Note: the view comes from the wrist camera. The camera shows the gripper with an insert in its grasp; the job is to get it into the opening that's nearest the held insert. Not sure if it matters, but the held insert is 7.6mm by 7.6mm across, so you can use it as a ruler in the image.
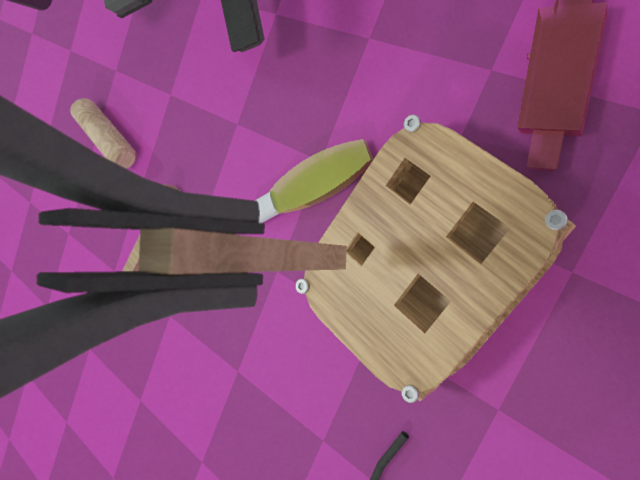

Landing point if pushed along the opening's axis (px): [368, 257]
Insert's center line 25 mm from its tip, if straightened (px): [290, 256]
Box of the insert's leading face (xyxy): [324, 245, 347, 269]
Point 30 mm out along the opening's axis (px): [316, 247]
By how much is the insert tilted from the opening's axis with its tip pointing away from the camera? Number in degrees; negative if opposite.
7
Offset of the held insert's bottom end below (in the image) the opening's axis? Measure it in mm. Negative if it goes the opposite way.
3
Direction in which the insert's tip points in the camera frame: [0.41, 0.03, 0.91]
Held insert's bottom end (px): [335, 257]
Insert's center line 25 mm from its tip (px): [299, 255]
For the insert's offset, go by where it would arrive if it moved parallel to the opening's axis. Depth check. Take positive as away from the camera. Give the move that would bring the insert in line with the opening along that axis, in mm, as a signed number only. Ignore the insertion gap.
+4
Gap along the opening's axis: 24 mm
